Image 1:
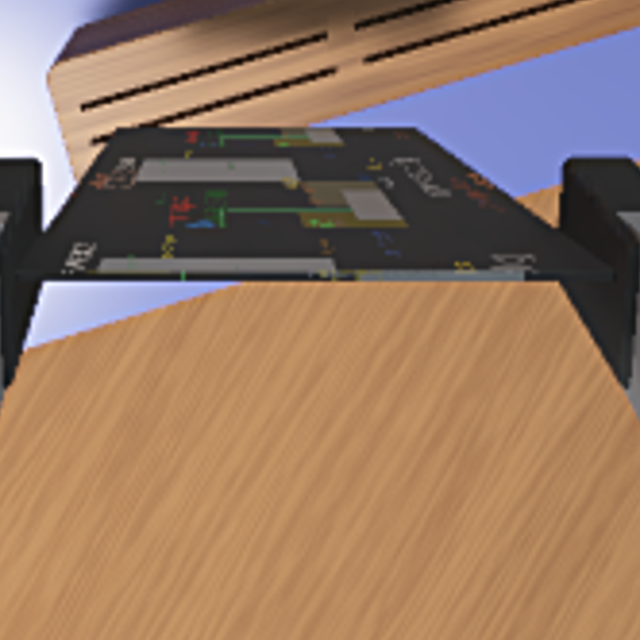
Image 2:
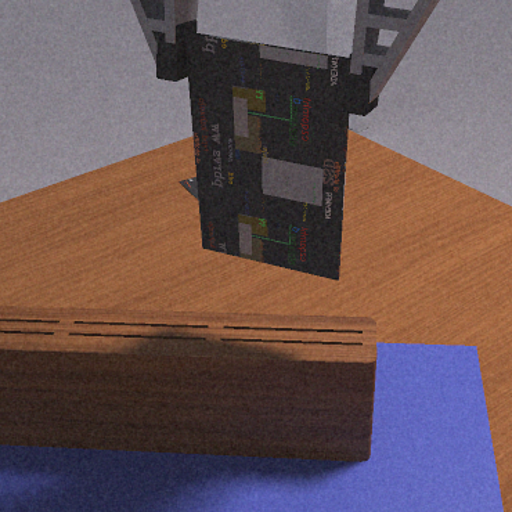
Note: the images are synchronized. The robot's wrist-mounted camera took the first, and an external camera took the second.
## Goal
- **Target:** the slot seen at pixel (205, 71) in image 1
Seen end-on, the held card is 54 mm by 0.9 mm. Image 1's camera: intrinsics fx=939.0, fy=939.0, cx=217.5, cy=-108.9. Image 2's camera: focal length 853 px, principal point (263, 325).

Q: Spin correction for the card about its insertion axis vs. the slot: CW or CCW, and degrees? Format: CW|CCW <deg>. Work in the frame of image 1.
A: CCW 16
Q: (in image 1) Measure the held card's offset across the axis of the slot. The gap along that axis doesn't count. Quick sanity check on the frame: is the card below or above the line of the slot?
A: Below
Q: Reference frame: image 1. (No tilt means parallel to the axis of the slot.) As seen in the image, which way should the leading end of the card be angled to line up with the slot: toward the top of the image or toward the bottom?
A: top
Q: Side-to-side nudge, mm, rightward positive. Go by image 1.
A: -9.8 mm
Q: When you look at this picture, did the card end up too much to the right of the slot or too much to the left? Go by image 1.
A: right
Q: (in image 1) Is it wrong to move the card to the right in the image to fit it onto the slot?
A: Yes
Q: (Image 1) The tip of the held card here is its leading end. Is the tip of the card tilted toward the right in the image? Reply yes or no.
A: yes
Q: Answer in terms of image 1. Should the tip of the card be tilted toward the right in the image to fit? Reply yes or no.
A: no
